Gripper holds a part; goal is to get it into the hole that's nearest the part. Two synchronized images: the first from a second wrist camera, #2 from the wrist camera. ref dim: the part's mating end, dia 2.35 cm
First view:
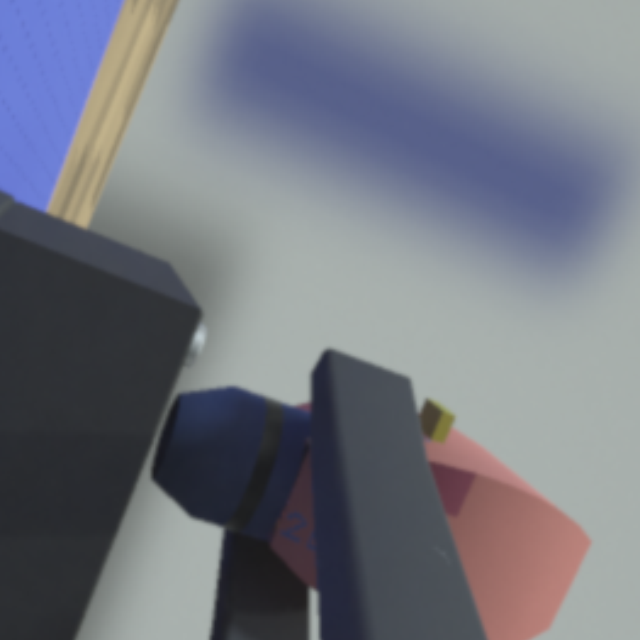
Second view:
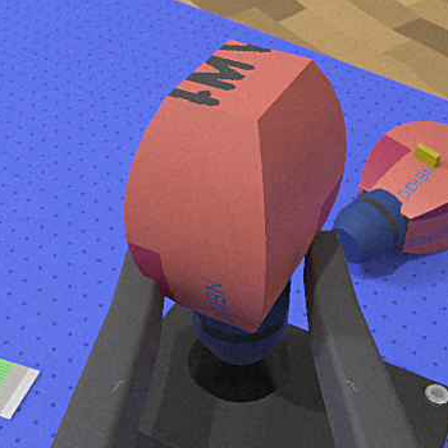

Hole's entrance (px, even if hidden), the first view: [126, 427]
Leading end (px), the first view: [165, 436]
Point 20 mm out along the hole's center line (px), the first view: [238, 466]
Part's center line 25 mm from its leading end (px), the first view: [302, 480]
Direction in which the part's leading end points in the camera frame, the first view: [-0.91, -0.30, -0.29]
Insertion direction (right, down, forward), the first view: [-0.89, -0.31, -0.32]
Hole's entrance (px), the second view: [239, 361]
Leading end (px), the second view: [240, 341]
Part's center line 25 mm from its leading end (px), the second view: [240, 271]
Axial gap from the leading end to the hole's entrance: 7 mm
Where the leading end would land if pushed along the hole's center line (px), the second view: [239, 358]
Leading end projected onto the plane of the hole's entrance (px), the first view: [127, 423]

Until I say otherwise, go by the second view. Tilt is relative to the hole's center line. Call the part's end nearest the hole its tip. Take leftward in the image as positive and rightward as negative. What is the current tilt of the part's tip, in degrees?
-2.3°

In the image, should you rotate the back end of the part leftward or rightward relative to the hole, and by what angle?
Rightward, 2.3°

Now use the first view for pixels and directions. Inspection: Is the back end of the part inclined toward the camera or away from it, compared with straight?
The back end is inclined 2.3° toward the camera.
